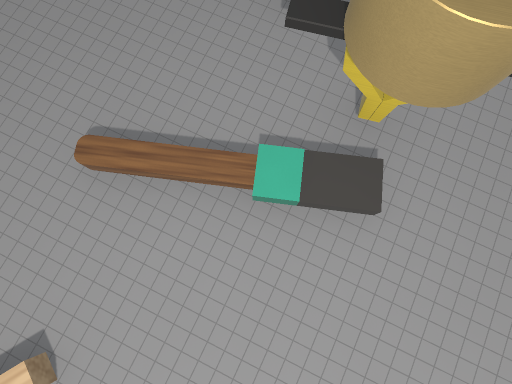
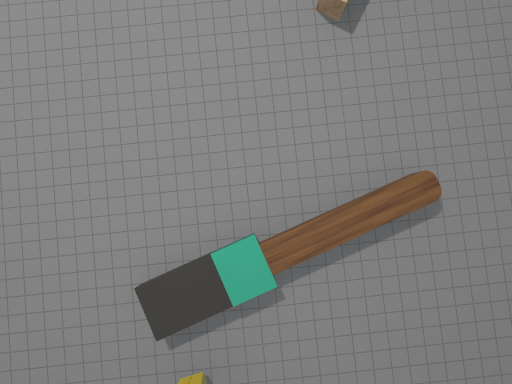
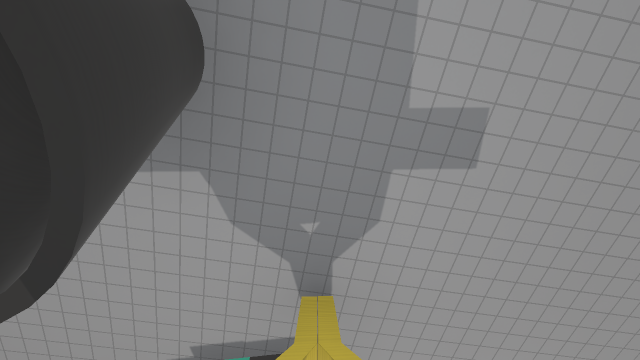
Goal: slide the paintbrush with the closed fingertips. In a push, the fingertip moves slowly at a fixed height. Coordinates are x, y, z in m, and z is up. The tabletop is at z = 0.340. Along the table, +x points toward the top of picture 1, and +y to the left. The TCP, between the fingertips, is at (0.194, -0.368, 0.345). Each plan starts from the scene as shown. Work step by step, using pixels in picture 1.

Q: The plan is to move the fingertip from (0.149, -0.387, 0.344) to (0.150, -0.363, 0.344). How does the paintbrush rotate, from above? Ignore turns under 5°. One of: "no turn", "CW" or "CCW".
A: Center of mass: (244, 171)
Path: (409, 181) to (368, 179)
Looking along the push, its line passes 0.002 m left of the center of mass.
That leaves almost no lever to turn it.
Answer: no turn

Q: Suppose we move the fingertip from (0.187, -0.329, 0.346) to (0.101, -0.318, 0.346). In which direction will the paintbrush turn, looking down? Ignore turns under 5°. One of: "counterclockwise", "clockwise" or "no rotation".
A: Center of mass: (244, 171)
Path: (307, 120) to (293, 265)
Looking along the push, its line passes 0.033 m left of the center of mass.
Pushing on the left turns it clockwise.
Answer: clockwise
